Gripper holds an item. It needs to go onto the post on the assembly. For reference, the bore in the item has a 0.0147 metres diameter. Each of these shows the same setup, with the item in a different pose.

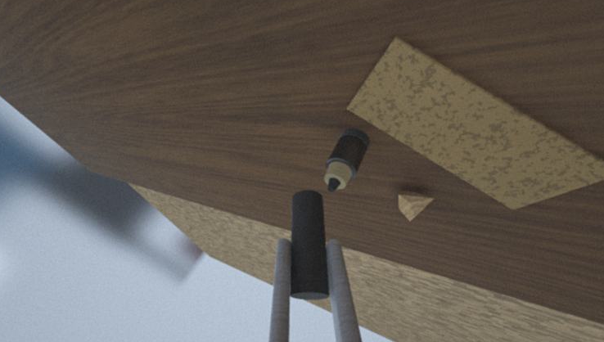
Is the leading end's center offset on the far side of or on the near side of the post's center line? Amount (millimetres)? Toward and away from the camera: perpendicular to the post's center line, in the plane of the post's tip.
4 mm to the far side

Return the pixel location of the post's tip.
(330, 189)

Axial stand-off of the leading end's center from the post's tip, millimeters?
9 mm

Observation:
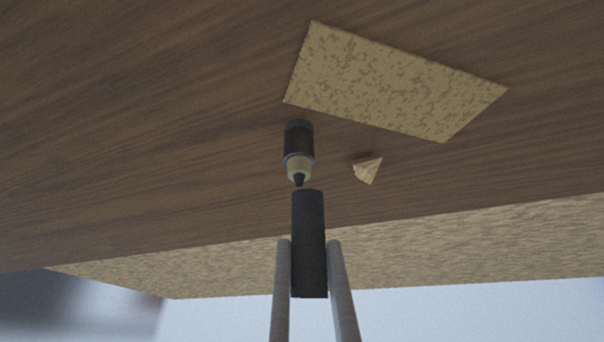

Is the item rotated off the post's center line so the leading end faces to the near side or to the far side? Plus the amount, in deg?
11° to the near side

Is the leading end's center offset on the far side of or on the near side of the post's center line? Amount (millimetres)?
1 mm to the far side

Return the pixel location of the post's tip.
(299, 185)

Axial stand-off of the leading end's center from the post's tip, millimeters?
5 mm

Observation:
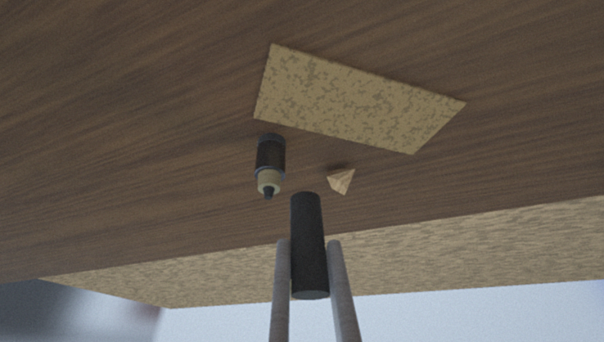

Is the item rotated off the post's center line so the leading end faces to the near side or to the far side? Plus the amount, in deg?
2° to the far side

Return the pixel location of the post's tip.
(268, 198)

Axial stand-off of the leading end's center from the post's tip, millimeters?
0 mm

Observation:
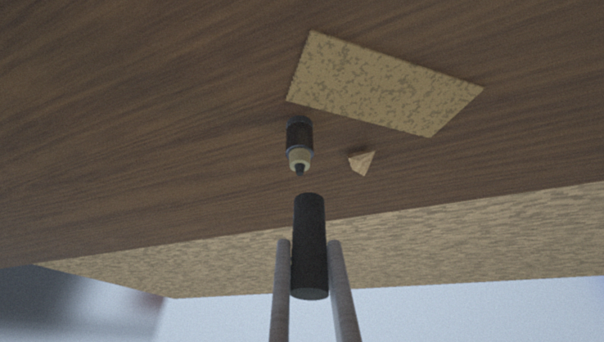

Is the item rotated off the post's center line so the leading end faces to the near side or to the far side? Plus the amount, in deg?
7° to the far side

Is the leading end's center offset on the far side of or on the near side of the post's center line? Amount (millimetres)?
1 mm to the near side

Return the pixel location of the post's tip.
(299, 174)

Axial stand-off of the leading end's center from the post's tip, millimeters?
20 mm

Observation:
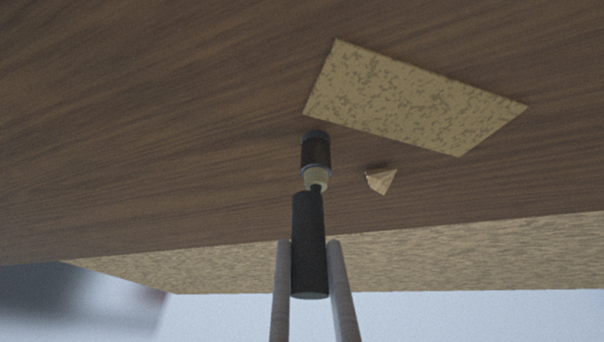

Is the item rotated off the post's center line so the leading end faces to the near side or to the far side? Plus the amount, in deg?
0°

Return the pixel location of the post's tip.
(315, 196)

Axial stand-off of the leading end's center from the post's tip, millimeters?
1 mm

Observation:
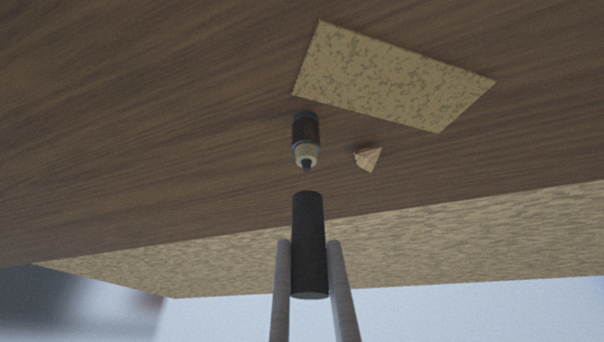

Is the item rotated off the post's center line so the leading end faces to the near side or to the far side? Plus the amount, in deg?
0°

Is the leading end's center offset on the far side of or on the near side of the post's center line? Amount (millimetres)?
0 mm

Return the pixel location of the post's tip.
(306, 169)

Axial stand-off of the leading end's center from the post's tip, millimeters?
19 mm

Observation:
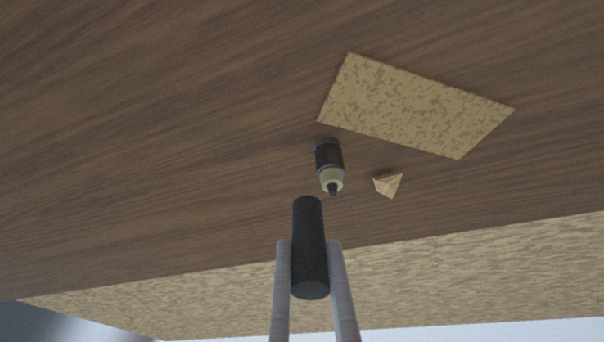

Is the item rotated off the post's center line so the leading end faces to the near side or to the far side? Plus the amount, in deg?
8° to the far side

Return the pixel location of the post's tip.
(333, 194)

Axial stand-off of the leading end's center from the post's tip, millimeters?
8 mm

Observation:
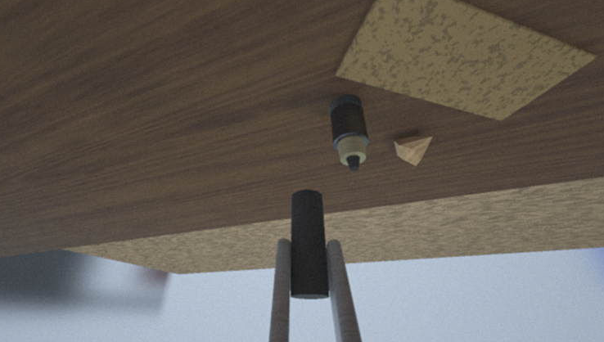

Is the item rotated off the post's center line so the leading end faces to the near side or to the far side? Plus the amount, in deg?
2° to the far side

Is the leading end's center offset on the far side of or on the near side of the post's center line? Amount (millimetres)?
14 mm to the far side

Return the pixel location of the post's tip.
(354, 168)

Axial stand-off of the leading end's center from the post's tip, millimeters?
7 mm
